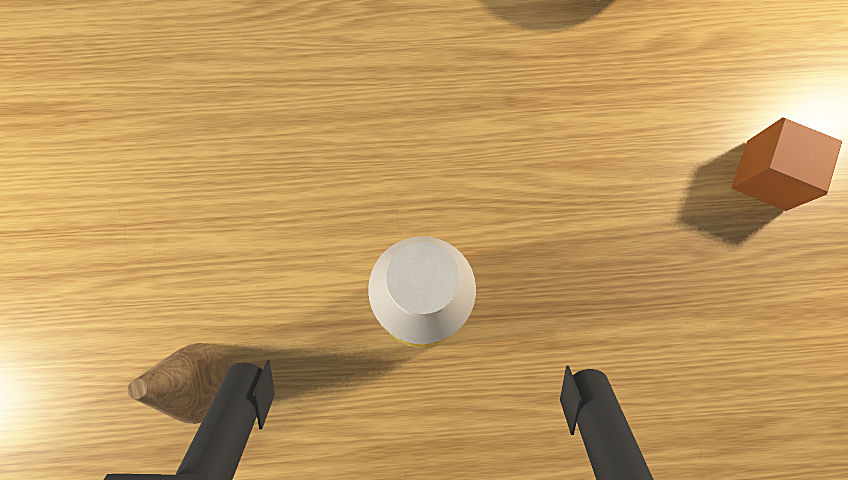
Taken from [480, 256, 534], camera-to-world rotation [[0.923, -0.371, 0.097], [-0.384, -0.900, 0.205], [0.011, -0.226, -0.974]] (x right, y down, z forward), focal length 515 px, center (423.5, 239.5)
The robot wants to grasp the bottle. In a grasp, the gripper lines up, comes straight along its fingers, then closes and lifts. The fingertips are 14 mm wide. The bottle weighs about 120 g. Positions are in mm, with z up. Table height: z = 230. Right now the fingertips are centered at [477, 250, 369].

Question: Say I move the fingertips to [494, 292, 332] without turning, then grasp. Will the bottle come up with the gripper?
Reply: Yes.

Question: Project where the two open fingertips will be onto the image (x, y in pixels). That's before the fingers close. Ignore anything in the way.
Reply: [303, 256] and [528, 260]

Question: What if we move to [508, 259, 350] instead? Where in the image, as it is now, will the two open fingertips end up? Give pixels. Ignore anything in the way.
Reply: [360, 316] and [613, 321]

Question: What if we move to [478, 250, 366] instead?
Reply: [278, 375] and [564, 380]

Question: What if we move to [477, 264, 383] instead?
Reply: [242, 332] and [554, 338]

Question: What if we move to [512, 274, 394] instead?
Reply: [338, 249] and [659, 256]

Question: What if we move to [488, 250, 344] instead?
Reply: [319, 363] and [569, 367]

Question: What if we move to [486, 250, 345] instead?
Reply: [313, 365] and [566, 370]

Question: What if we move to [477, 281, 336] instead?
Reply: [270, 296] and [503, 301]

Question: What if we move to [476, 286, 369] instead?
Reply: [234, 272] and [512, 277]
